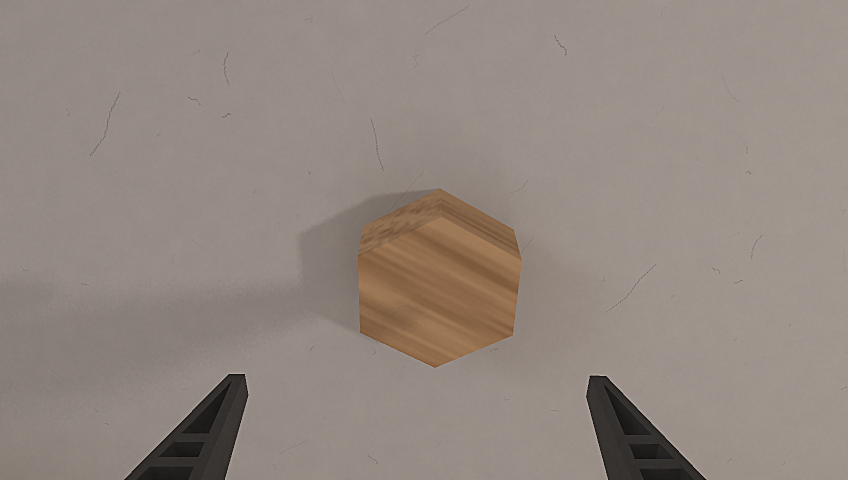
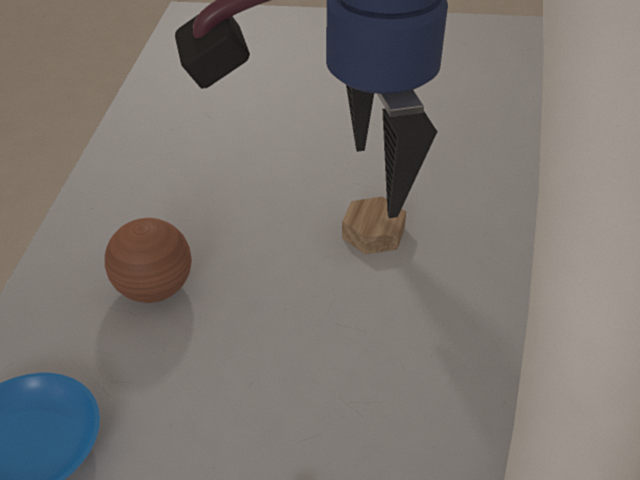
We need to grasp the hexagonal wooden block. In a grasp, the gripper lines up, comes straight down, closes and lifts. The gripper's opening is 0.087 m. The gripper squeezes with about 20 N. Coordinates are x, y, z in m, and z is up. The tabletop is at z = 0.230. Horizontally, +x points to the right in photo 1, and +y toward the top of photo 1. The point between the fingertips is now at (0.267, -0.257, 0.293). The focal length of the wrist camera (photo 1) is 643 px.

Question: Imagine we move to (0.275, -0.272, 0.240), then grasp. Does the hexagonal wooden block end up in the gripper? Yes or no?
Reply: Yes
